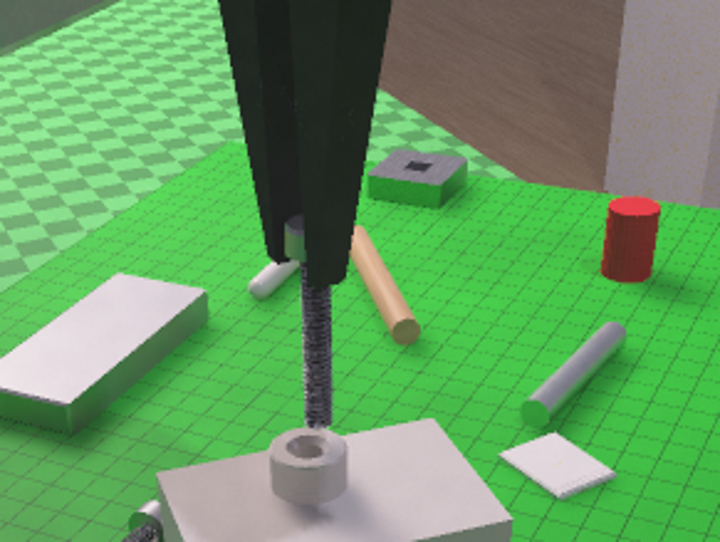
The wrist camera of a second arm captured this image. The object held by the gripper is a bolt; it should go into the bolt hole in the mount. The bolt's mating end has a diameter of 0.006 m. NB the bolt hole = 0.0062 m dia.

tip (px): (318, 422)
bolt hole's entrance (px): (307, 446)
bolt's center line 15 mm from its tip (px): (317, 355)
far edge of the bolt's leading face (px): (318, 415)
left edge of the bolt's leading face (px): (304, 422)
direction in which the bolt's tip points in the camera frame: [0.03, 0.80, 0.60]
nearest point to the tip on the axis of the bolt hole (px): (307, 430)
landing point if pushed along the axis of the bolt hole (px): (319, 438)
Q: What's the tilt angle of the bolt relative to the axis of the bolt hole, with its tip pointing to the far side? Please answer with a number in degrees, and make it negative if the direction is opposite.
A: -1
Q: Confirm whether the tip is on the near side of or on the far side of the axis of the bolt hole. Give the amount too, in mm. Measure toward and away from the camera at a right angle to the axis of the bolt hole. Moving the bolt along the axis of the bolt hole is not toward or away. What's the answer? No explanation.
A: far side, 3.1 mm
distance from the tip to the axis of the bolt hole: 3.9 mm
